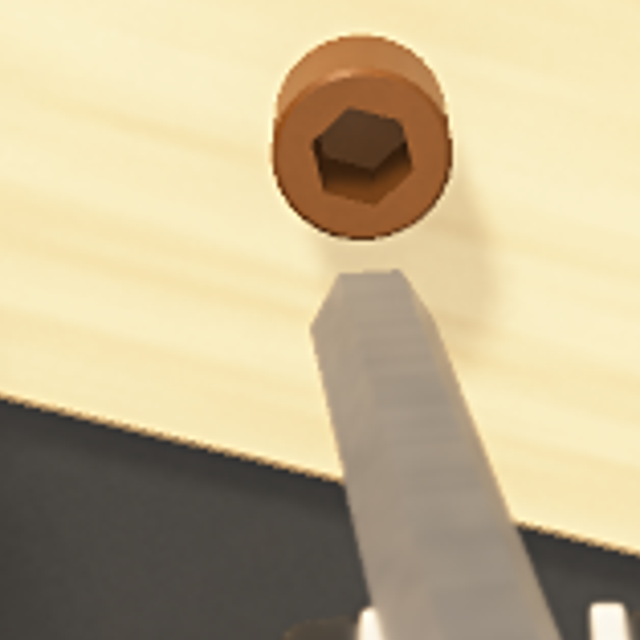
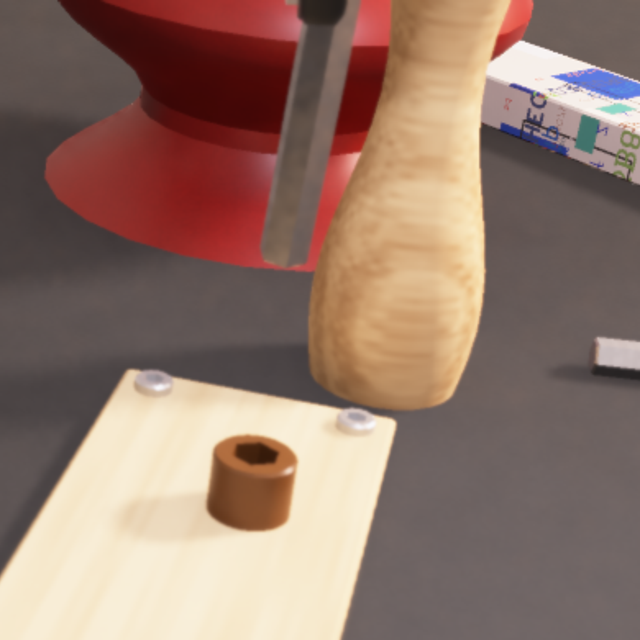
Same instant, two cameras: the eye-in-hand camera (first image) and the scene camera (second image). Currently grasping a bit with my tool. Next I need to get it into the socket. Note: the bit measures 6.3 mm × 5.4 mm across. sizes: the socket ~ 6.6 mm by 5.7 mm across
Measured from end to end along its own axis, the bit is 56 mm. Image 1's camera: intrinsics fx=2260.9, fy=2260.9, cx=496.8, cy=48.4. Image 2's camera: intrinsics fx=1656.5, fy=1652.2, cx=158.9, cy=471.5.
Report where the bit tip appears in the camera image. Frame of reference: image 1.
(370, 320)
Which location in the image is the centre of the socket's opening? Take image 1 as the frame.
(362, 156)
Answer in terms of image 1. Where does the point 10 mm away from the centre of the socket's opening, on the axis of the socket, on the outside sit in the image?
(365, 208)
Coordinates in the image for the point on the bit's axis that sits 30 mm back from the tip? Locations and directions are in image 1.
(453, 586)
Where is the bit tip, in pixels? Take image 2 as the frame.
(282, 257)
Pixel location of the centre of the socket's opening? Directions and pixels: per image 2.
(255, 453)
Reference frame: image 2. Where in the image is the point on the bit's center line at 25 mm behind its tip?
(321, 61)
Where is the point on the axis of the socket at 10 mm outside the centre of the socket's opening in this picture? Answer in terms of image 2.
(265, 385)
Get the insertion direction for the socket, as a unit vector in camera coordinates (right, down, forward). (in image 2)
[-0.09, 0.86, 0.50]
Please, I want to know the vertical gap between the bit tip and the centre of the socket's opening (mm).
27.5 mm
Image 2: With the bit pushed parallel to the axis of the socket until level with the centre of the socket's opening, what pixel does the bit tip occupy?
(255, 453)
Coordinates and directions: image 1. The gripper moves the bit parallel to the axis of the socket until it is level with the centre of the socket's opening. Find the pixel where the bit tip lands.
(362, 156)
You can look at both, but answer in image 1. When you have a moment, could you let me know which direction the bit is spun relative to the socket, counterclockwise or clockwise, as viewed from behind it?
Counterclockwise
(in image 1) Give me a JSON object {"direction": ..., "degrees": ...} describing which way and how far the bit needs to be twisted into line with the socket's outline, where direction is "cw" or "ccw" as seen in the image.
{"direction": "cw", "degrees": 18.1}
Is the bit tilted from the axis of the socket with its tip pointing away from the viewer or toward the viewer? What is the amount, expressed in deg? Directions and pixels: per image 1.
Away, 2.0°
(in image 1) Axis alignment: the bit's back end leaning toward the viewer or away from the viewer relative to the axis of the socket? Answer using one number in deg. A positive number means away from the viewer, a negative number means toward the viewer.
-2.0
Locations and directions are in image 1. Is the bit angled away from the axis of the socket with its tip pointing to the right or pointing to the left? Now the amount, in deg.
Left, 5.0°
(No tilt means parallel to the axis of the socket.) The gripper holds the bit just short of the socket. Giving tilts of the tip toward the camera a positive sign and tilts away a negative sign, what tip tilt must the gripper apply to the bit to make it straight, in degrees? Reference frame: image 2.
+4.5°
